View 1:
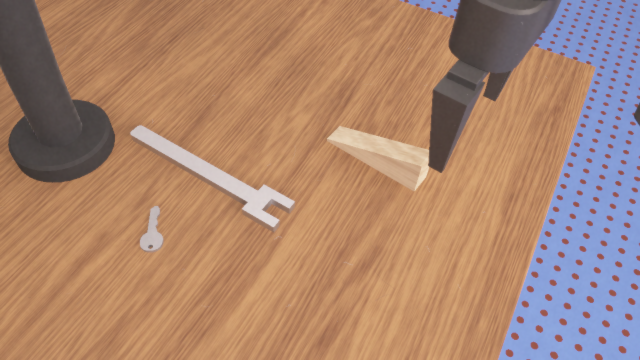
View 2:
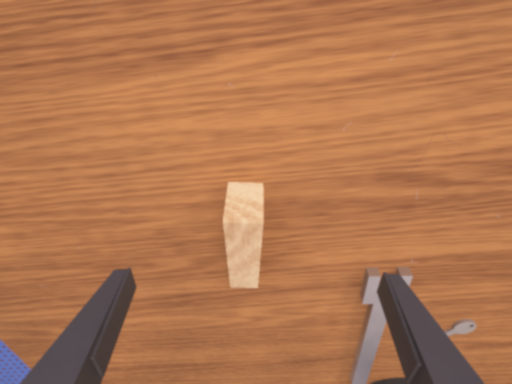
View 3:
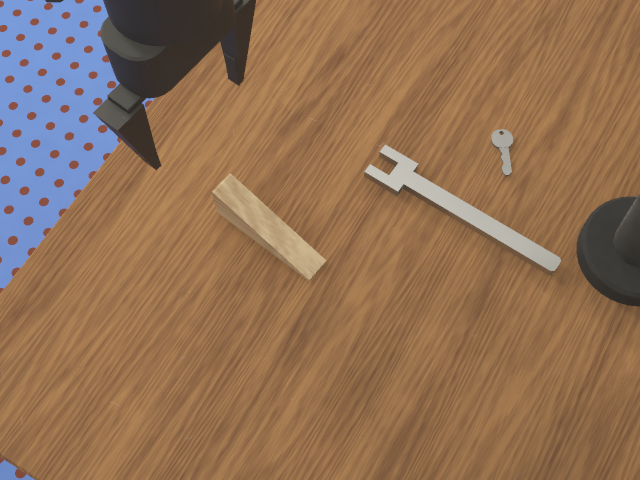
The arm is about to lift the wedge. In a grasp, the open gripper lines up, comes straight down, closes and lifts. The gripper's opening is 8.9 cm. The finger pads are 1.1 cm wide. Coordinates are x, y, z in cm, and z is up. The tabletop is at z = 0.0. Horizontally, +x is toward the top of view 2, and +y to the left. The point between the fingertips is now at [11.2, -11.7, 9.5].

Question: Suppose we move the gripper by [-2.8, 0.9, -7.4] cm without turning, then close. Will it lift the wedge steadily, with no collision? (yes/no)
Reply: yes

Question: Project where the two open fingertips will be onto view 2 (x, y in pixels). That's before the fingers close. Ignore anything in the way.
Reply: [167, 208] and [317, 210]

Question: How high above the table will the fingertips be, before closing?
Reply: 2.1 cm

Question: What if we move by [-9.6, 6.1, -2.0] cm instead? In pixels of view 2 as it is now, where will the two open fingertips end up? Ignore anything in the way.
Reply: [75, 356] and [228, 359]
